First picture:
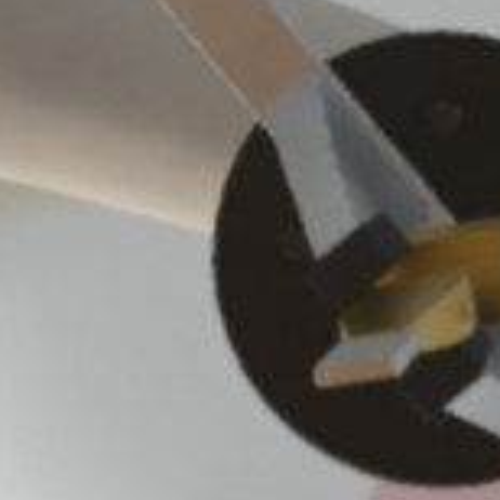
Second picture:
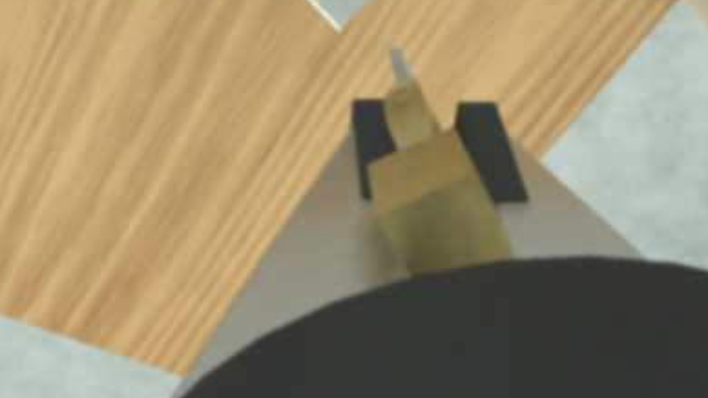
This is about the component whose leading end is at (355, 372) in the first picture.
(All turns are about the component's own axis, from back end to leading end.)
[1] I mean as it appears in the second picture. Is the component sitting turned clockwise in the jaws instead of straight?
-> no

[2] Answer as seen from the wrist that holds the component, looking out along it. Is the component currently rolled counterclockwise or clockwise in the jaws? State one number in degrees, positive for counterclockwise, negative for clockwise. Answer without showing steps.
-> 29

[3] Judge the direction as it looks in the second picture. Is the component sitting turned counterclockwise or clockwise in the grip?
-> counterclockwise

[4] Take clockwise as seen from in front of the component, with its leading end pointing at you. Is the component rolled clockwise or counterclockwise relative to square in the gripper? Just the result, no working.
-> clockwise
